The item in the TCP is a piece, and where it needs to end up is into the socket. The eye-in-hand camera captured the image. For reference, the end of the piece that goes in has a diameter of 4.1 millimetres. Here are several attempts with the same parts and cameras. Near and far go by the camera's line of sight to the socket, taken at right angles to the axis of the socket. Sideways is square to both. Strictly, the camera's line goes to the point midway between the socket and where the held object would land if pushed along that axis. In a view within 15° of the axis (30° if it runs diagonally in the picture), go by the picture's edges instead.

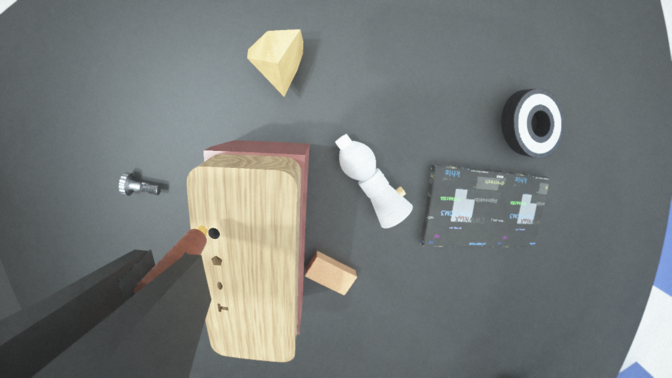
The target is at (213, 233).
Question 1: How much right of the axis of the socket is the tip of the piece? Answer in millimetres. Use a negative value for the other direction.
-4
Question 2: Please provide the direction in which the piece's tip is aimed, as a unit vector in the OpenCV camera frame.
[0.02, -0.39, 0.92]

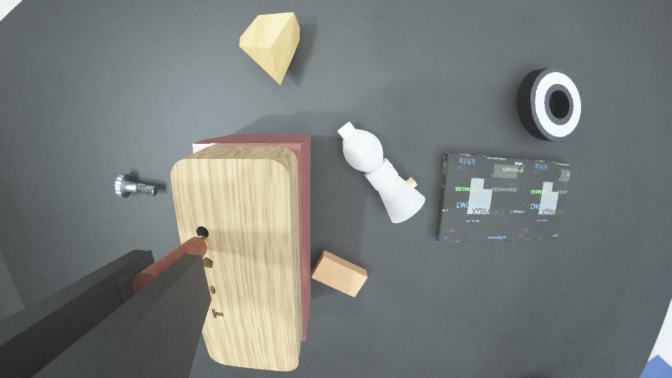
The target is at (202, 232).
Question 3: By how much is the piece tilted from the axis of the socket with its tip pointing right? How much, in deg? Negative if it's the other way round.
3.6
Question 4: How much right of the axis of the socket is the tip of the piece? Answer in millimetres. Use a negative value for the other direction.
2
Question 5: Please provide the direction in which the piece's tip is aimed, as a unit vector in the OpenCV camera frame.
[0.00, -0.22, 0.97]

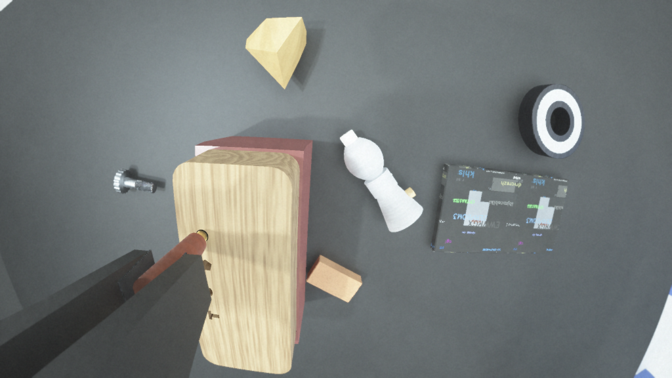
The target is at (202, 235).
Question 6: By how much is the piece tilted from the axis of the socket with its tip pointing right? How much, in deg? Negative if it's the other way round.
0.0
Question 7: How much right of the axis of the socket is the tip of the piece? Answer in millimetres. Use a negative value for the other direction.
0
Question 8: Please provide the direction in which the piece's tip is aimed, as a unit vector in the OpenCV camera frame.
[0.00, -0.31, 0.95]

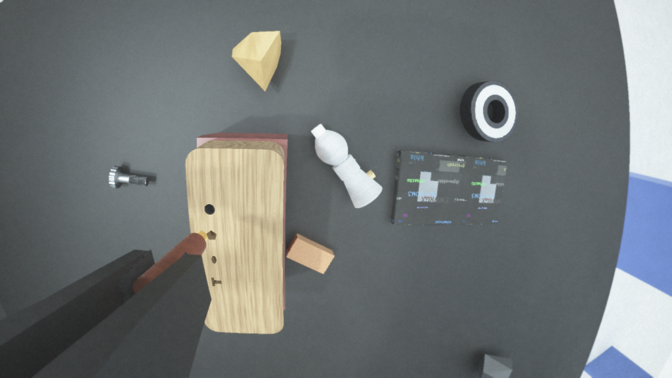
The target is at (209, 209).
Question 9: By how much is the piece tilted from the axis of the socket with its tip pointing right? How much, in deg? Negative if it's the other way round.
8.6
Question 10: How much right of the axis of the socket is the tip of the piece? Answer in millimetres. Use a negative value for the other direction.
3
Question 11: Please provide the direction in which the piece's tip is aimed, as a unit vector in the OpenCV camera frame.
[0.00, -0.31, 0.95]

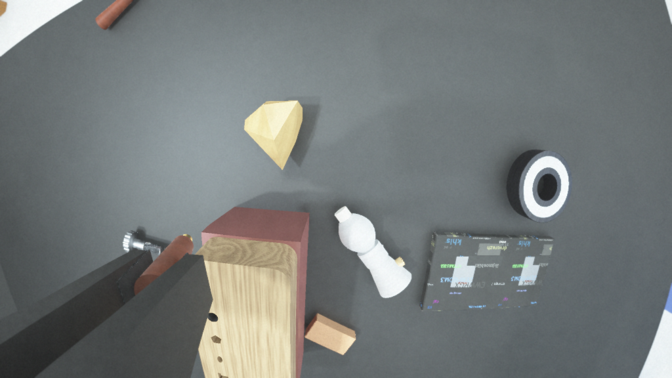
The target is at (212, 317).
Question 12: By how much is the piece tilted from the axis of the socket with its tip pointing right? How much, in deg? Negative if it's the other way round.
-8.7
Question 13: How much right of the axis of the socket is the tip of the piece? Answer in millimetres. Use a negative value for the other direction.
-25
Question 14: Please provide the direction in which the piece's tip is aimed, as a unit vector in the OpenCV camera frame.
[-0.20, -0.24, 0.95]

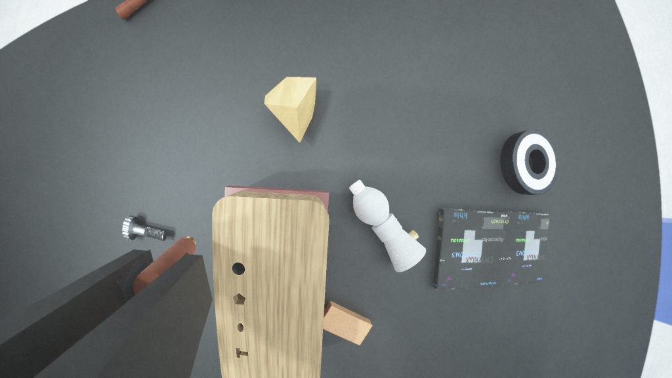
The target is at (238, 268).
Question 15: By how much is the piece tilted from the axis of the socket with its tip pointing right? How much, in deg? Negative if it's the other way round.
-3.8
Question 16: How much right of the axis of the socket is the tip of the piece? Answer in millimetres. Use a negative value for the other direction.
-17
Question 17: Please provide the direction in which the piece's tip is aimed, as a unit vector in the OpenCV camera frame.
[-0.16, -0.20, 0.97]

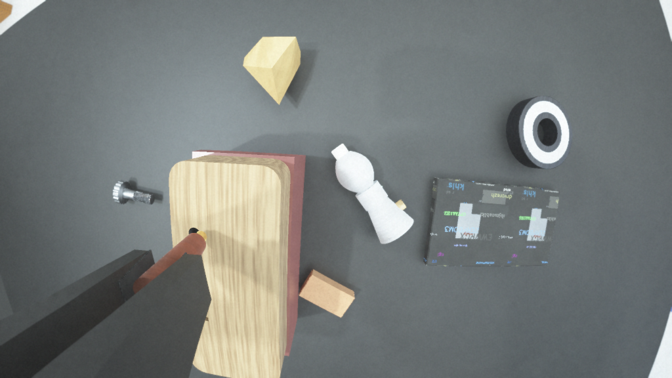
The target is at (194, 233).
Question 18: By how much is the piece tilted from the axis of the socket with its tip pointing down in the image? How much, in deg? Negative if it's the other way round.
-5.4
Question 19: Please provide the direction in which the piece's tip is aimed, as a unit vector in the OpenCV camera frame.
[0.00, -0.30, 0.95]

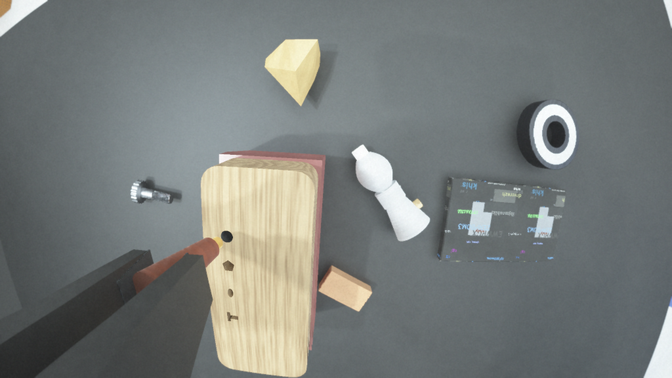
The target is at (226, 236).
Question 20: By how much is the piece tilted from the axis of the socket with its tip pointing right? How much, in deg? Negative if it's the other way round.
11.1
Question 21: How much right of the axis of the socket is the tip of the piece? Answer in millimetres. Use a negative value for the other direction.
0
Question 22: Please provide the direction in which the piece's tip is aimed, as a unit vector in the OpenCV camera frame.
[0.19, -0.22, 0.96]
